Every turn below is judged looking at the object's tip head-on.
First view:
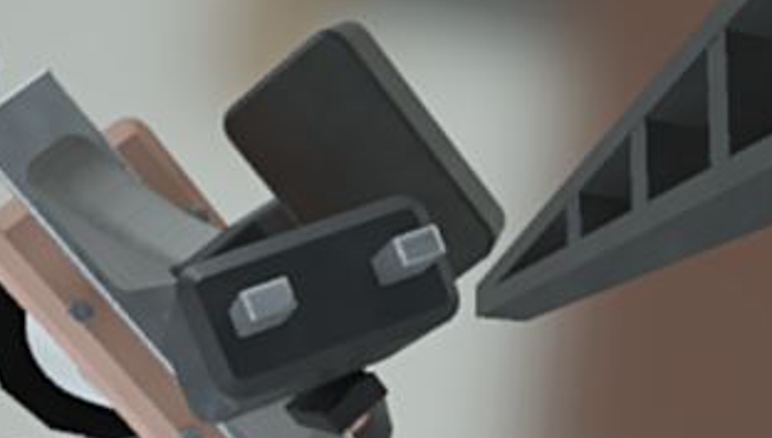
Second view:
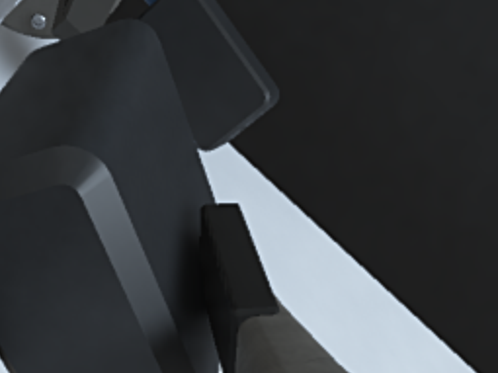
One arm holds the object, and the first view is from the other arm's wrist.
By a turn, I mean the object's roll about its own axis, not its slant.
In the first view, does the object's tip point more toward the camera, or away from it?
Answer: Toward

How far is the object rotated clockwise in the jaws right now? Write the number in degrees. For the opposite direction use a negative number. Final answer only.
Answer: 19
